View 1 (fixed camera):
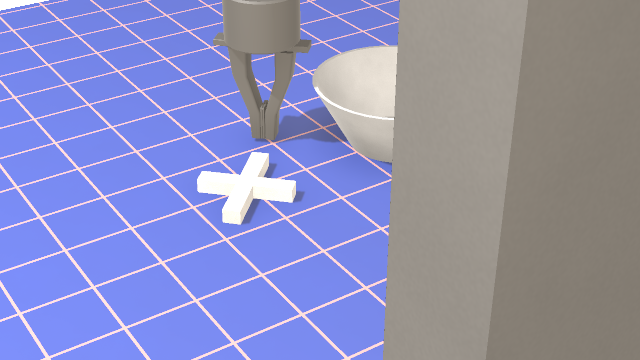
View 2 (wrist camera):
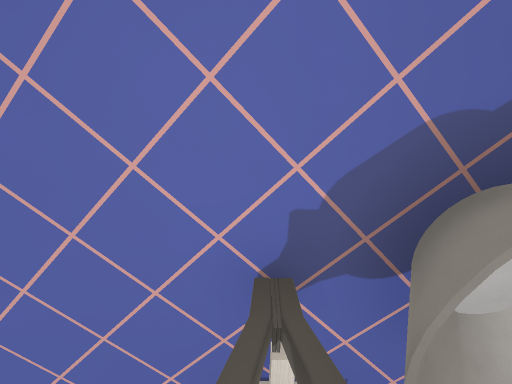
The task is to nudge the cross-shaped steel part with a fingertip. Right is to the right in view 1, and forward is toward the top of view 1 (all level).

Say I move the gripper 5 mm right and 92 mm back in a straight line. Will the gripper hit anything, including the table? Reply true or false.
true
